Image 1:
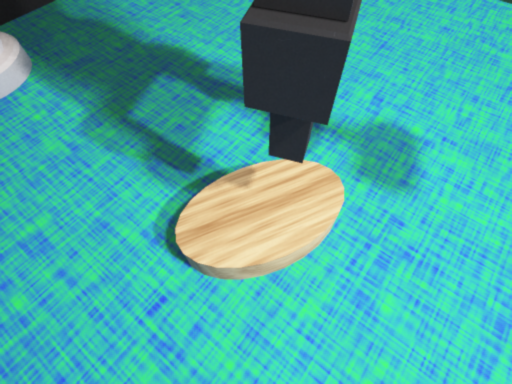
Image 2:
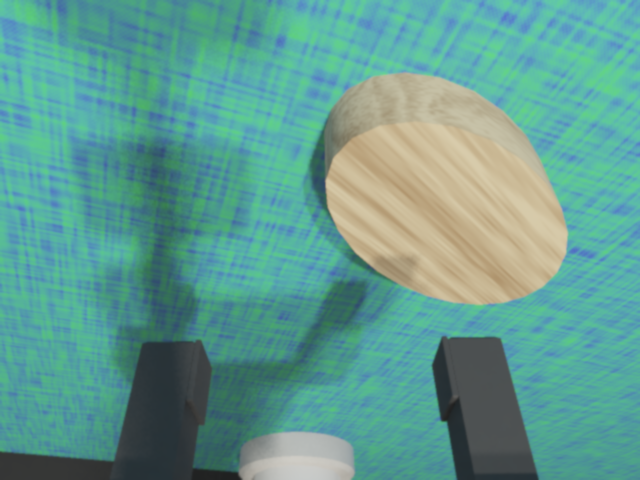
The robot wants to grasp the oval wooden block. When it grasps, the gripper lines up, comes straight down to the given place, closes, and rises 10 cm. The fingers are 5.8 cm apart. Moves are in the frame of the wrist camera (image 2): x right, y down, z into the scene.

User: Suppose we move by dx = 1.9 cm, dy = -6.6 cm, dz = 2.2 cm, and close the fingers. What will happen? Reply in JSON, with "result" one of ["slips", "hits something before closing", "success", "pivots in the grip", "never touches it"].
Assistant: {"result": "hits something before closing"}
